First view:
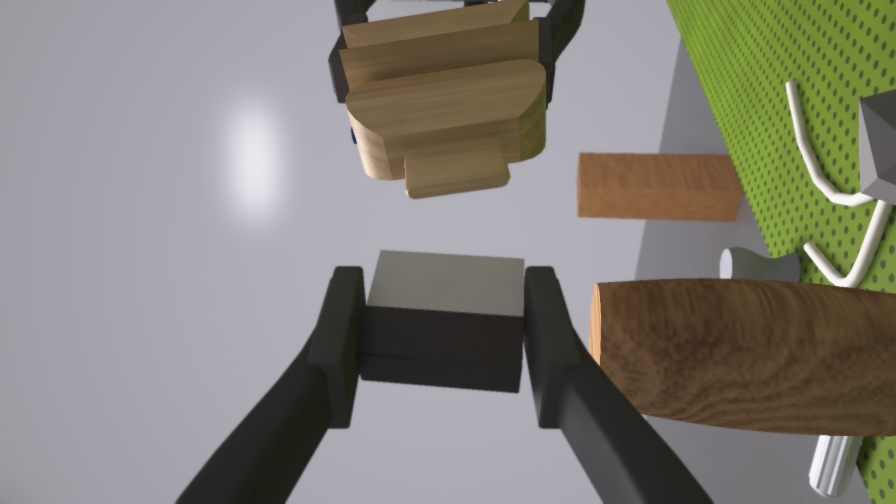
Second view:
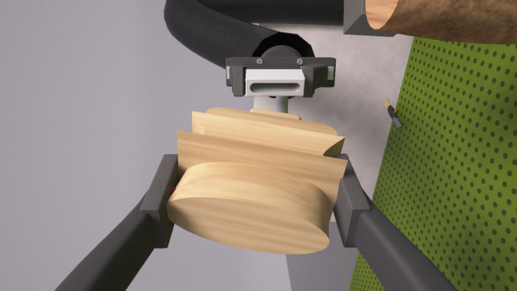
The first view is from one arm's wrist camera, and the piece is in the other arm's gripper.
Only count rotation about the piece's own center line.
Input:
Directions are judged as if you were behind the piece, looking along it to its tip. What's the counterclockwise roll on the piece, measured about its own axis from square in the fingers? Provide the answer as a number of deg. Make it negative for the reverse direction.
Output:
-5.6

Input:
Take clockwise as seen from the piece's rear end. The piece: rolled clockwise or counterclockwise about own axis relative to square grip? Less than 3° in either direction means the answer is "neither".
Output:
clockwise

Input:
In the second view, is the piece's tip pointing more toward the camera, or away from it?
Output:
away
